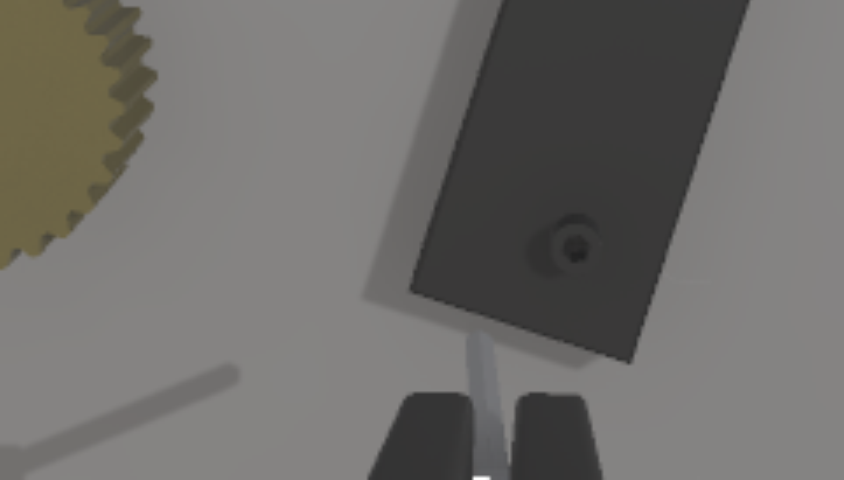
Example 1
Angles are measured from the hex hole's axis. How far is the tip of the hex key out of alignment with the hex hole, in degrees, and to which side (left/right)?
3 degrees, left

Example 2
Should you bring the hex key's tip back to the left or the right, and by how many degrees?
The right, 3°

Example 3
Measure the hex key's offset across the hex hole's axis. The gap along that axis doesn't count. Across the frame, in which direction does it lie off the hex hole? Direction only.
left

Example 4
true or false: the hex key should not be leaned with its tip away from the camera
true

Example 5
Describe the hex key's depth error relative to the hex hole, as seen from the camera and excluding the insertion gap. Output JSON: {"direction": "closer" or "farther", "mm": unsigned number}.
{"direction": "farther", "mm": 2.4}
